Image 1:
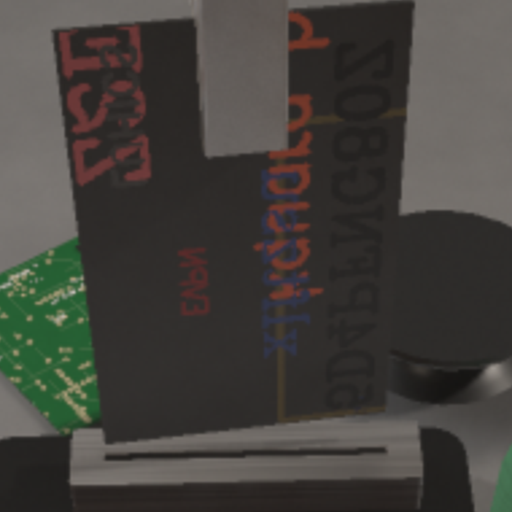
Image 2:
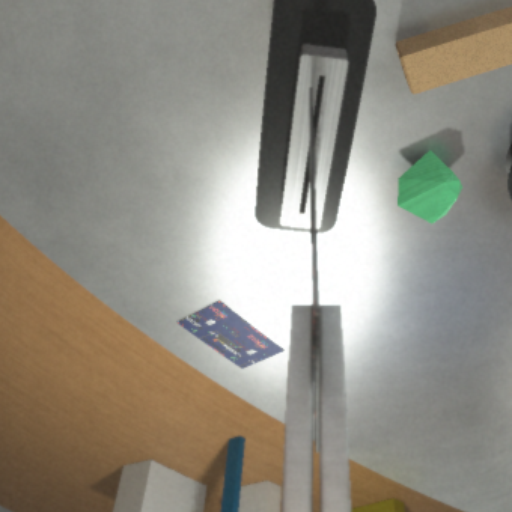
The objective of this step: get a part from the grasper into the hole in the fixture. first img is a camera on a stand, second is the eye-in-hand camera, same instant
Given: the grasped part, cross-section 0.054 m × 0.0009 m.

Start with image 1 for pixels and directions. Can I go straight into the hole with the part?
No. Turn the part 7 deg clockwise, as seen from its tail end. Then guide it straight in.
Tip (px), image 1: (246, 427)
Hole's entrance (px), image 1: (246, 452)
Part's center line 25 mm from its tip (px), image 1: (243, 328)
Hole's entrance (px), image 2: (311, 150)
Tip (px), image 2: (311, 162)
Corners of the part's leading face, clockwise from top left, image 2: (309, 91), (312, 91), (312, 222), (310, 223)
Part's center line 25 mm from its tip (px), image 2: (312, 210)
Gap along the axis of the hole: 0.0071 m
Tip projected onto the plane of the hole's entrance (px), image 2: (311, 151)
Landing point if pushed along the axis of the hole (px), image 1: (247, 452)
